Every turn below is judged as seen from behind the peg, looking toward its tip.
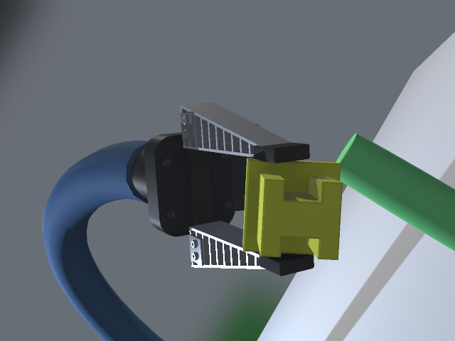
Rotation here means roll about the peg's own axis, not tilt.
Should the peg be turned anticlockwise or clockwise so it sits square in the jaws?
clockwise
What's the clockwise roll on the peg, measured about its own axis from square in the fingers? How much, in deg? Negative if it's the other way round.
-6
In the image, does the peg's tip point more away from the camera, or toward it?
toward
